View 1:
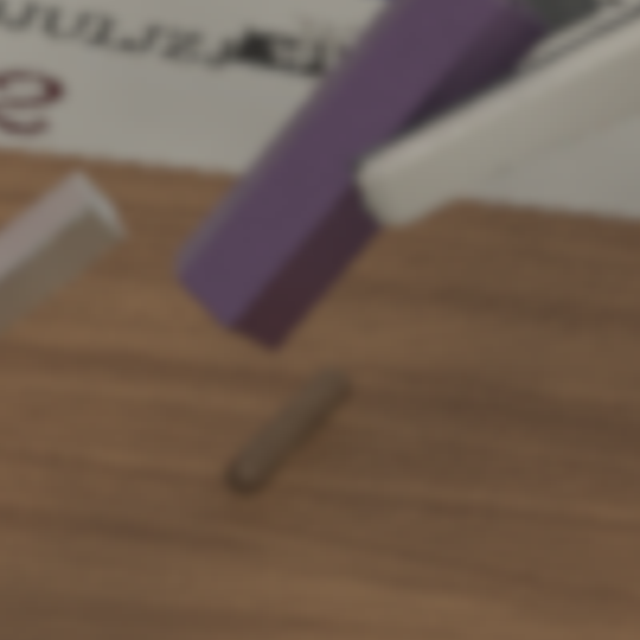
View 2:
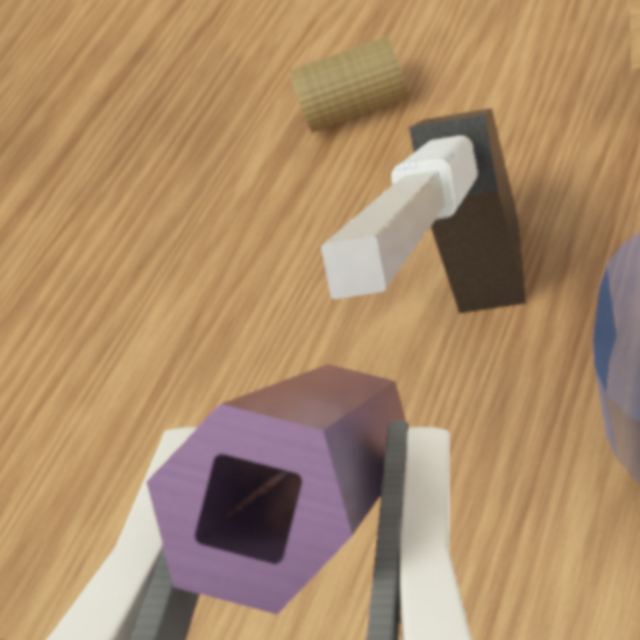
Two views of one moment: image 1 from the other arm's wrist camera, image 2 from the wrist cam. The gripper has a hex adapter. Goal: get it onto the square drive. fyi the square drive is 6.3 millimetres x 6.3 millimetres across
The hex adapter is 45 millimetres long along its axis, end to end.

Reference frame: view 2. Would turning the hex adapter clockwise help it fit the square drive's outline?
No.
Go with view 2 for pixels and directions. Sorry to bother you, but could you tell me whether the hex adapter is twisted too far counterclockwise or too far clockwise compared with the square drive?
Clockwise
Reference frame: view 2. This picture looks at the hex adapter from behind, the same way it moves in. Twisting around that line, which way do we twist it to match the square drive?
Counterclockwise.
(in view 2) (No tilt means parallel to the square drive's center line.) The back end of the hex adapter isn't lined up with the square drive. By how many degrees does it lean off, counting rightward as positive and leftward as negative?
+2°
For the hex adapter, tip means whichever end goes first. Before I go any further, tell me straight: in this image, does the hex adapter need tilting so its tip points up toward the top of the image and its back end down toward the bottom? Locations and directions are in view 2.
Yes
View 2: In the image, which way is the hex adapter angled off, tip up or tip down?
Tip down
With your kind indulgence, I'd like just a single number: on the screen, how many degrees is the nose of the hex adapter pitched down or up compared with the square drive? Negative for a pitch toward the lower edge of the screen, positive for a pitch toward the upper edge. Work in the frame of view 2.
-13°
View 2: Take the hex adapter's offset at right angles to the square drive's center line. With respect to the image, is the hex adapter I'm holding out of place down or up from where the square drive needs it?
down
